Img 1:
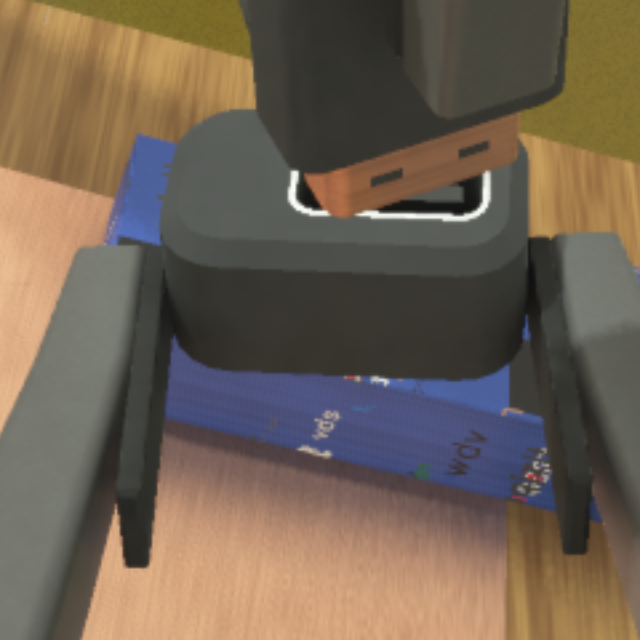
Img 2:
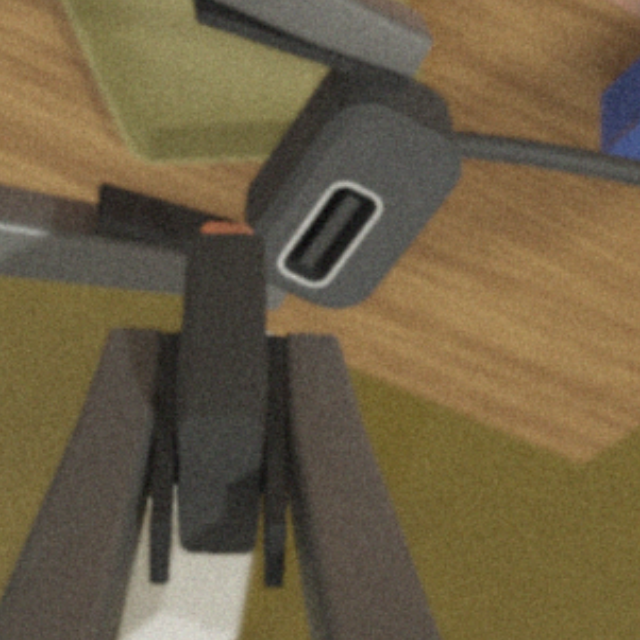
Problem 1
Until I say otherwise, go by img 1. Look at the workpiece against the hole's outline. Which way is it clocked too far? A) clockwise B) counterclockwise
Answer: B
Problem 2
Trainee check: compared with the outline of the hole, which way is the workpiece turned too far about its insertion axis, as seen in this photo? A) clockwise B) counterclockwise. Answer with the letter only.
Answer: B
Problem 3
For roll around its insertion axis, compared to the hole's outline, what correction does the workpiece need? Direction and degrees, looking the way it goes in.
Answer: Clockwise 28°
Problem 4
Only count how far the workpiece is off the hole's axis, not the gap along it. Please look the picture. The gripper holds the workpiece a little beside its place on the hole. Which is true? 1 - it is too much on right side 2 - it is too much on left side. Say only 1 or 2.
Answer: 1
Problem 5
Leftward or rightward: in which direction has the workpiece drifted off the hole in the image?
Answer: Rightward
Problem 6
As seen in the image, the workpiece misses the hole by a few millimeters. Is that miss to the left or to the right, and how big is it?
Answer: To the right, 2.0 mm
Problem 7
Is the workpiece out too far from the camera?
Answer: No
